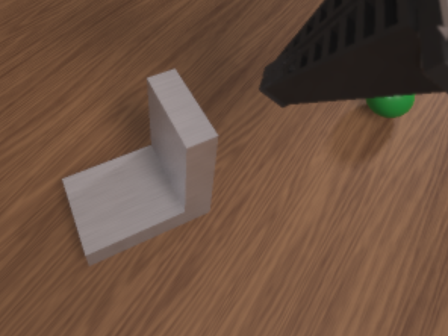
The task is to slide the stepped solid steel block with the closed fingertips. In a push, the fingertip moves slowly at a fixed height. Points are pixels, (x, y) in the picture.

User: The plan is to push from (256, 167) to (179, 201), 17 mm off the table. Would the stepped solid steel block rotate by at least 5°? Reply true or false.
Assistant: true
